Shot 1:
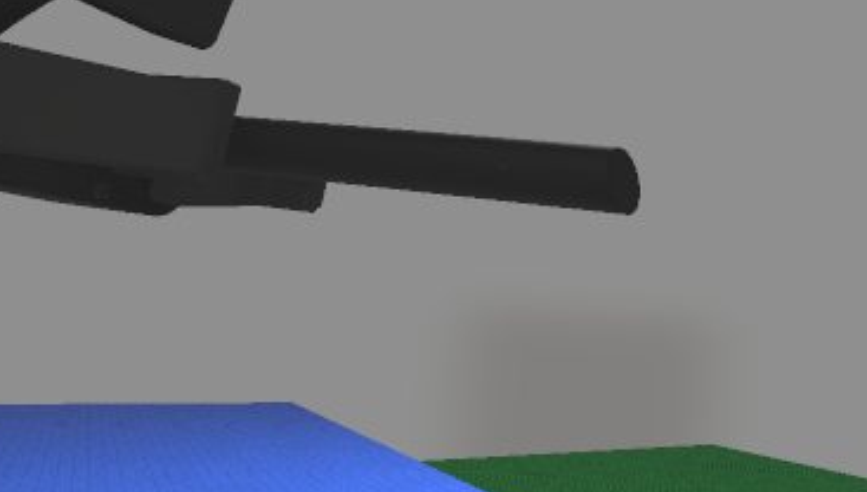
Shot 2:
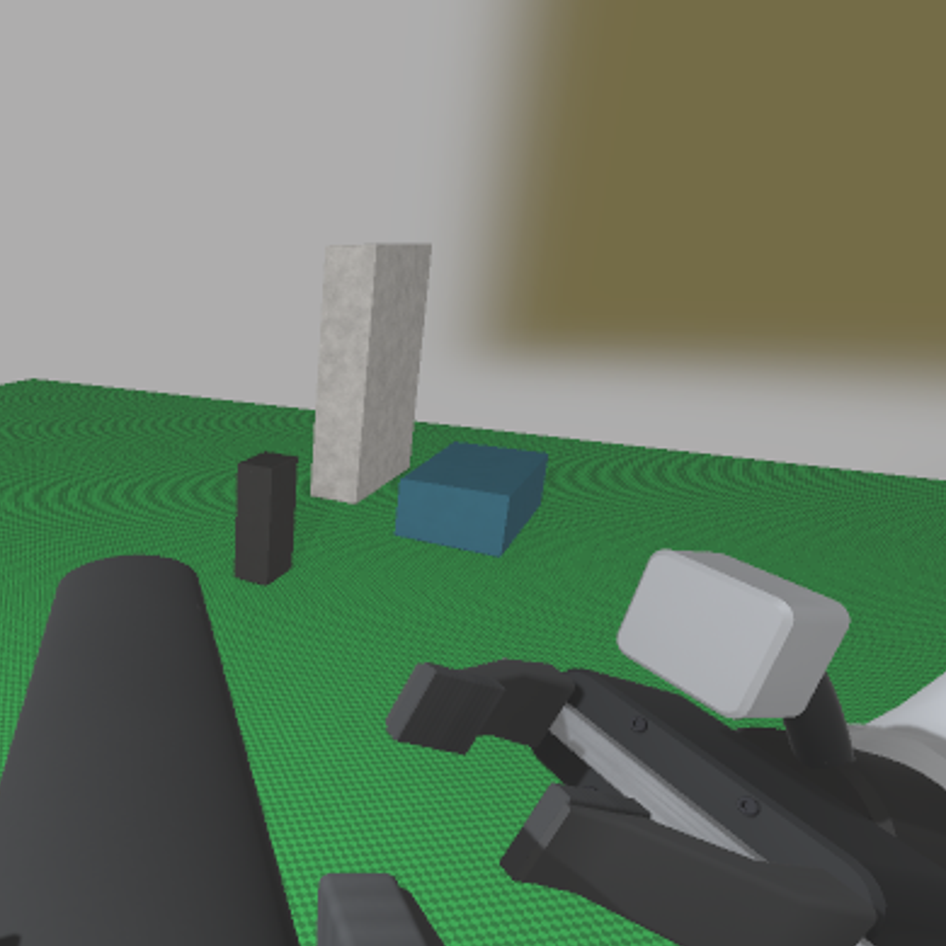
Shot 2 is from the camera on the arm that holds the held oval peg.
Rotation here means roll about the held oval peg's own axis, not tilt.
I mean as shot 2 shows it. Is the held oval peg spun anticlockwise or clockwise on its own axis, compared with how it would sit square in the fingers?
Anticlockwise
